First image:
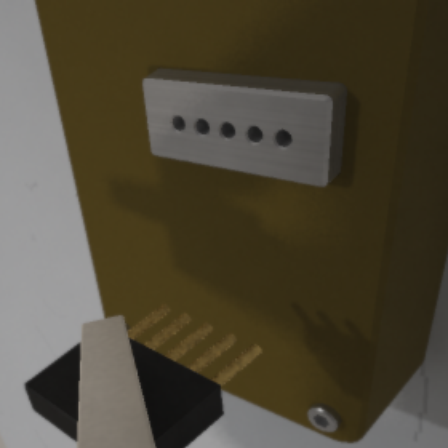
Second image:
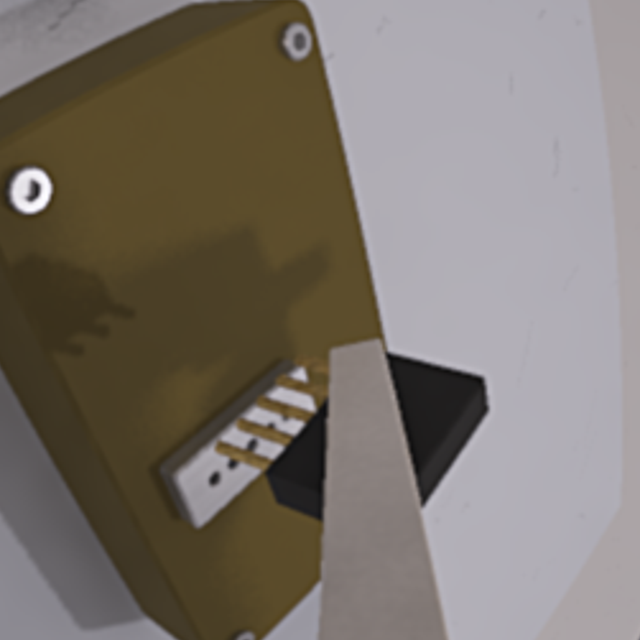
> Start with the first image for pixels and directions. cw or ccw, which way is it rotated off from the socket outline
ccw

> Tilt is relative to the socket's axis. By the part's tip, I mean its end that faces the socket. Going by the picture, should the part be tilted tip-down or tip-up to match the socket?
tip-up

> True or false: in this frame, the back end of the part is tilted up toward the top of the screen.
True

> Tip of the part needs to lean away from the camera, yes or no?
Yes

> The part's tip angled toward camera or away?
toward

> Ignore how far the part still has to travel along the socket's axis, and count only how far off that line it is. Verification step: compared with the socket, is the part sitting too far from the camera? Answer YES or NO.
YES

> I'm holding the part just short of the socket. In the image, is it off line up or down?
down

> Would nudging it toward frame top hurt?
No
